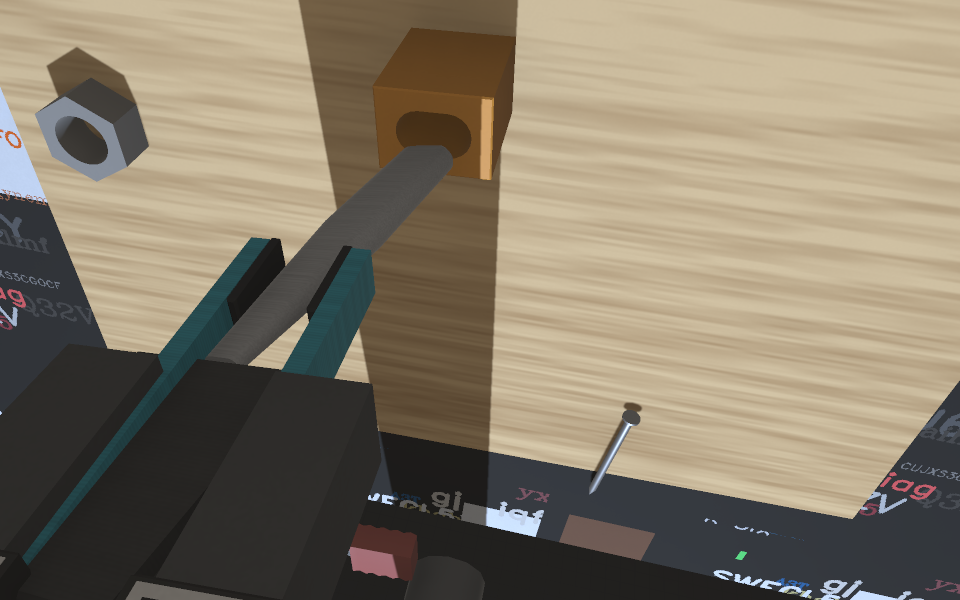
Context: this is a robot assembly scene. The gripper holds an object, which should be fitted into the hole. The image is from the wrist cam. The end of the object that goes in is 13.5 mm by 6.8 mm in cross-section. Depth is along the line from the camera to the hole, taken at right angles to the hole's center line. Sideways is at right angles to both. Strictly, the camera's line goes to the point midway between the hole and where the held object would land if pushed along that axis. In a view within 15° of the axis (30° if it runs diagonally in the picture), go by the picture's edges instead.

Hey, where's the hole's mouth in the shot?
[433, 135]
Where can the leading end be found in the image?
[433, 153]
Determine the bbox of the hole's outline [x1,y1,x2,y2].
[395, 111, 471, 158]
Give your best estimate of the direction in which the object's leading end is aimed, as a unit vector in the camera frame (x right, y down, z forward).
[0.32, -0.54, 0.78]
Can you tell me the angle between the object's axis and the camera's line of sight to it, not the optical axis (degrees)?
32
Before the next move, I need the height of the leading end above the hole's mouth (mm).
1
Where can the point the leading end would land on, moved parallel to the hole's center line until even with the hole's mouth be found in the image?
[434, 150]
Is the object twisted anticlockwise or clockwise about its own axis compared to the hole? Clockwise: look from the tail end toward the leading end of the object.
Anticlockwise
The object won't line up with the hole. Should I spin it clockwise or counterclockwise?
Spin it 10° clockwise.
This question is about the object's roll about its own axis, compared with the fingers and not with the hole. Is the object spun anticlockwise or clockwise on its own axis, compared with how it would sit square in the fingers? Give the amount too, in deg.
8 degrees anticlockwise
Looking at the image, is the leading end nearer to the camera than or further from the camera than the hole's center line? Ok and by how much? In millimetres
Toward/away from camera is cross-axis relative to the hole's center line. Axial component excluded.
4 mm further
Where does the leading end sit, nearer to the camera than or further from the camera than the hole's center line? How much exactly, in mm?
4 mm further
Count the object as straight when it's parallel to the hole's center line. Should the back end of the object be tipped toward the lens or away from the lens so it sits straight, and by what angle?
Away from the lens, 3°
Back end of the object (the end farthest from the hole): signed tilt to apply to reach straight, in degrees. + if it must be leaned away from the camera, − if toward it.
3°
